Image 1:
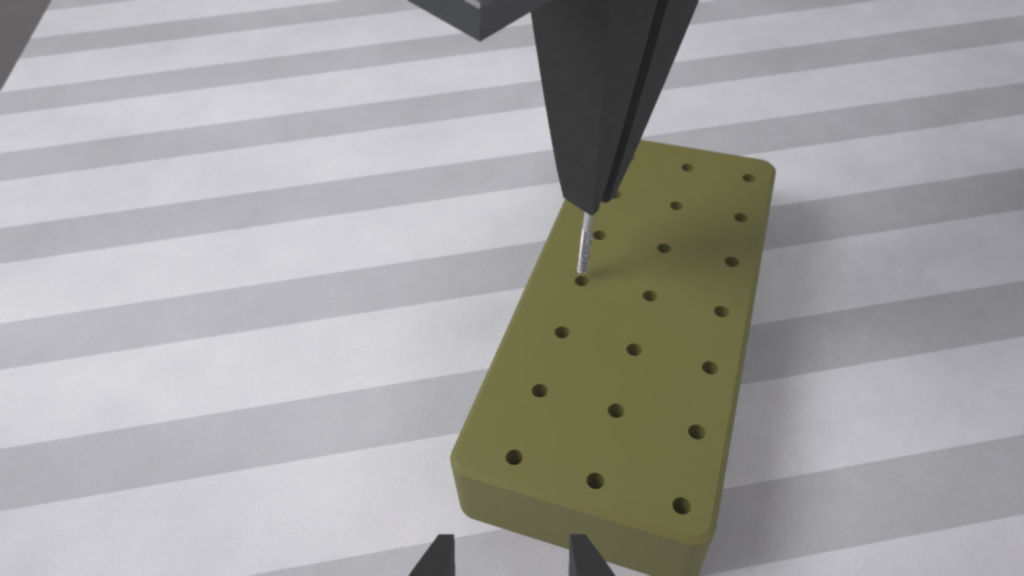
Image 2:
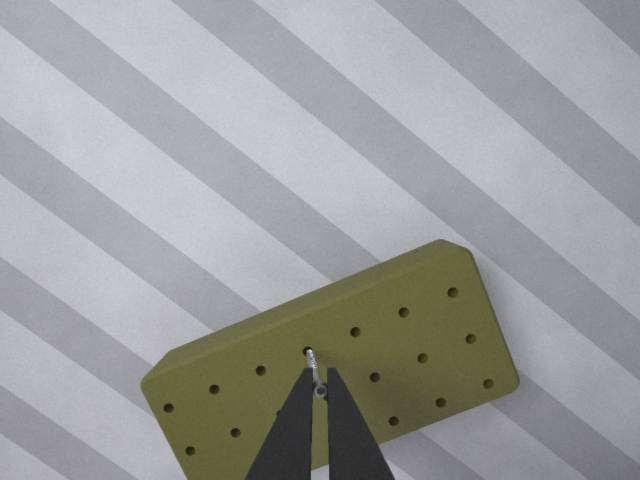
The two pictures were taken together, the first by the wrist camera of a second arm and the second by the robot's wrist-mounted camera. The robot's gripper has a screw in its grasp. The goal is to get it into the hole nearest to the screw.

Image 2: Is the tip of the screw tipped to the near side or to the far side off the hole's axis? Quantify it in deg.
far side, 1 degree
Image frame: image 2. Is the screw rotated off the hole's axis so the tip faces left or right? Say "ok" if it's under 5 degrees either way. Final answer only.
left
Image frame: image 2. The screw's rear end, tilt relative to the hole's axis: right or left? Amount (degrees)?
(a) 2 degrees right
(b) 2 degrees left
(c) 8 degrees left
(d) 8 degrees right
d
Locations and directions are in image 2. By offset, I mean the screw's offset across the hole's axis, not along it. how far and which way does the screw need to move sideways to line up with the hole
0.9 mm left
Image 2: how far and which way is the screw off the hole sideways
0.9 mm right
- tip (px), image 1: (581, 270)
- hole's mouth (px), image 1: (581, 280)
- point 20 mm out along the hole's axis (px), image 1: (583, 230)
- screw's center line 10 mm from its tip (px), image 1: (585, 242)
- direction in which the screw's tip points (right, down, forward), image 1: [-0.05, 0.75, 0.66]
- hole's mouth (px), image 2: (307, 351)
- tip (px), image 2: (310, 353)
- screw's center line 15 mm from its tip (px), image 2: (315, 371)
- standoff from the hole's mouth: 3.1 mm
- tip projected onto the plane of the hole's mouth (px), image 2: (310, 349)
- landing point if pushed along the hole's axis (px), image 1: (581, 277)
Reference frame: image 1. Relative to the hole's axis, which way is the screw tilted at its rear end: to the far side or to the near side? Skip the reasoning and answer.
far side
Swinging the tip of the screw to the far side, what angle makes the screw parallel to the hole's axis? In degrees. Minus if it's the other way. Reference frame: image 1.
7
